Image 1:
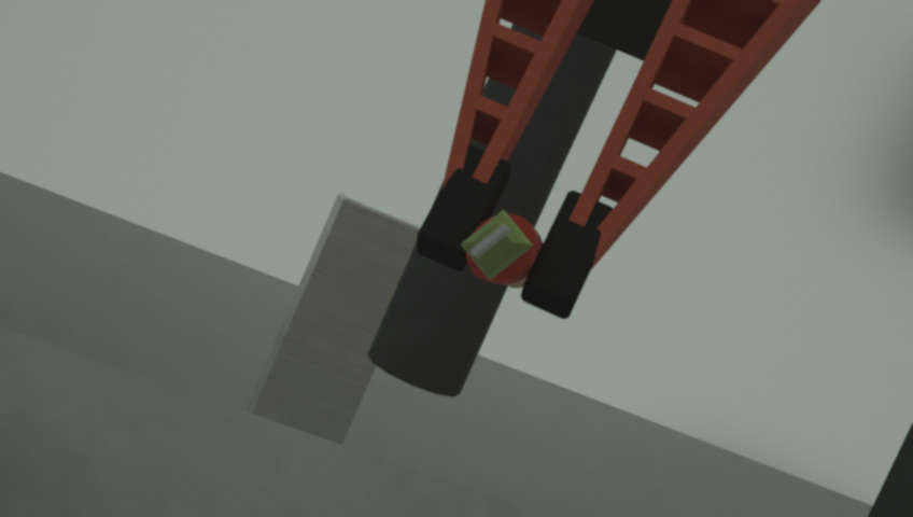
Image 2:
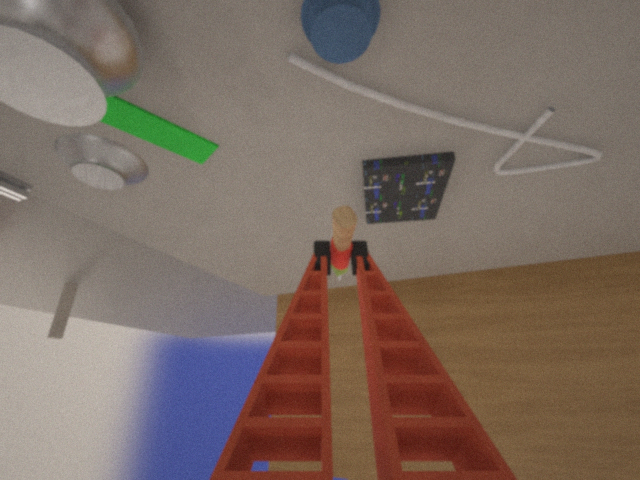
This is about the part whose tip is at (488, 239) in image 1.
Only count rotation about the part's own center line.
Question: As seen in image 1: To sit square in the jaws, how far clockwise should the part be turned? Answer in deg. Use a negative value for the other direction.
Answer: -26.8
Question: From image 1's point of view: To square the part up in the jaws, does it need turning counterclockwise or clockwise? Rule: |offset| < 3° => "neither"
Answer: Counterclockwise
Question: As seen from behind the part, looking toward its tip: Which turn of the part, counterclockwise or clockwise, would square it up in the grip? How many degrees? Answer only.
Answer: 26.8° clockwise
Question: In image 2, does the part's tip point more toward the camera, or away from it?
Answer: Away
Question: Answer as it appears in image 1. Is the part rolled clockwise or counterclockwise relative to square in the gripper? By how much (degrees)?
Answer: 26.8° clockwise
